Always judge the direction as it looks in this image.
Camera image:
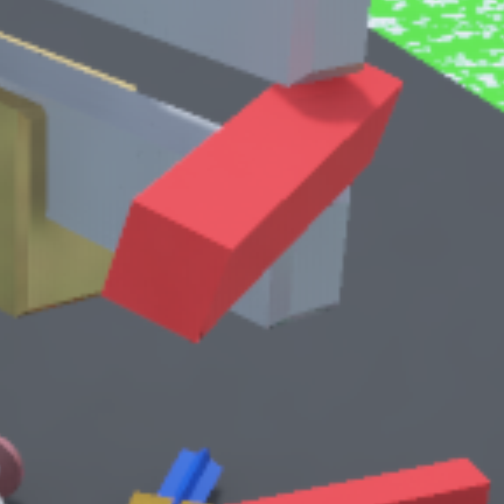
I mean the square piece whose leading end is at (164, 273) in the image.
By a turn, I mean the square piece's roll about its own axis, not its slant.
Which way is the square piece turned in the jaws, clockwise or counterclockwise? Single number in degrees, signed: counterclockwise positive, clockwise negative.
-16.5
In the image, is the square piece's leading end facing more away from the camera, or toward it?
Toward
